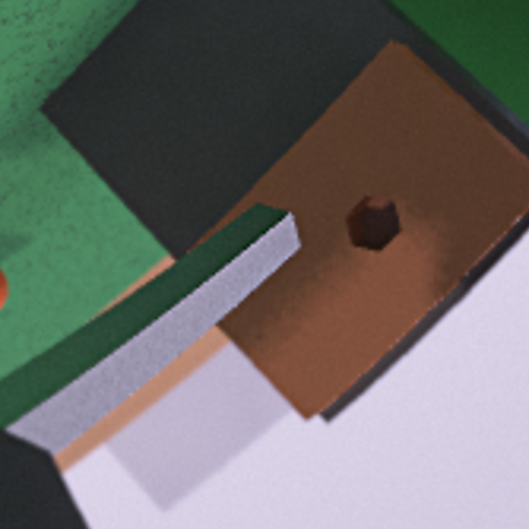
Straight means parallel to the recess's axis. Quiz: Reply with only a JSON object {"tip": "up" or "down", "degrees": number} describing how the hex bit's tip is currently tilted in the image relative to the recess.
{"tip": "up", "degrees": 12}
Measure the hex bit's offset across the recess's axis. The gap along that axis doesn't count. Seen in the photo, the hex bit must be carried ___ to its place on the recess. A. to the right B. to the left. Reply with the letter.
A
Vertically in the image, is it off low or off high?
High
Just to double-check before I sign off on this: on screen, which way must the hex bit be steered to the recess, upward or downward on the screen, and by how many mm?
Downward, 1.5 mm
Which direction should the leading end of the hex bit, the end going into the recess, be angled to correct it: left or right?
left
